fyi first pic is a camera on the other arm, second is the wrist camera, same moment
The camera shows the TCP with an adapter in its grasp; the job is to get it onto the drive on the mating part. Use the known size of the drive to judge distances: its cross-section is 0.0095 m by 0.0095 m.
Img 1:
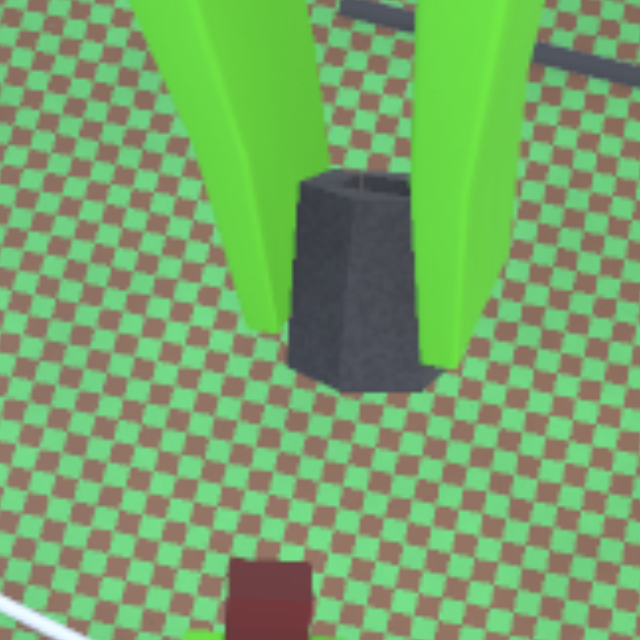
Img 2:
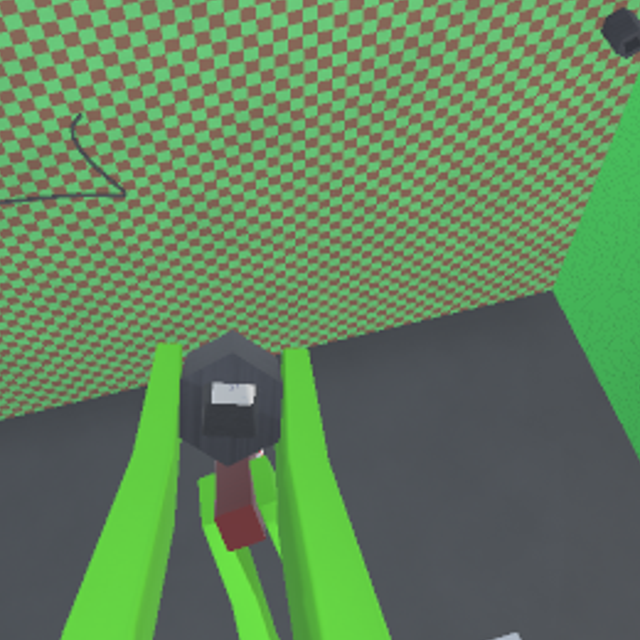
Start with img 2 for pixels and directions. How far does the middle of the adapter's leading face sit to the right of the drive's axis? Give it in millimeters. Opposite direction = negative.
-1
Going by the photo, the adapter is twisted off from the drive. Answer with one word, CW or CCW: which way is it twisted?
CW
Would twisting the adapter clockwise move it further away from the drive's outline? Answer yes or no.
Yes
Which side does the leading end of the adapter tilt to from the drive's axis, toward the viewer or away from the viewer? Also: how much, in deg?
Away, 2°
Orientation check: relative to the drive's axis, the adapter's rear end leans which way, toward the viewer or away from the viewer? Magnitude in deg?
Toward, 2°
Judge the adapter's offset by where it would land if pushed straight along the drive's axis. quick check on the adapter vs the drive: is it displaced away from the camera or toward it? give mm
toward the camera, 39 mm
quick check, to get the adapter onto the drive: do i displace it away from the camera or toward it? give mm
away from the camera, 39 mm
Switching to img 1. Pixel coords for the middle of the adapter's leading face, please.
[366, 370]
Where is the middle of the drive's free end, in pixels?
[270, 579]
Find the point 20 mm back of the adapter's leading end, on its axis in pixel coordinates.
[382, 210]
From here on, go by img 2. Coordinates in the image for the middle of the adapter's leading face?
[230, 380]
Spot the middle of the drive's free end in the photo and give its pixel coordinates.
[240, 528]
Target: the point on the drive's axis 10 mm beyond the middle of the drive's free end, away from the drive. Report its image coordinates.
[240, 548]
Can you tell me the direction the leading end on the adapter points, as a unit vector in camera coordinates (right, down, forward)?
[0.02, -0.25, 0.97]
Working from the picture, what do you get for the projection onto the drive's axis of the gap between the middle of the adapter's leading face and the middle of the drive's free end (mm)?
12 mm
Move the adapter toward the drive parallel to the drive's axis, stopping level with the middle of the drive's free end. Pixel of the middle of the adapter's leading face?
[230, 366]
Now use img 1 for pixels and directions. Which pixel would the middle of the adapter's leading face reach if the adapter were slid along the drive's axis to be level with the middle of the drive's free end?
[358, 453]
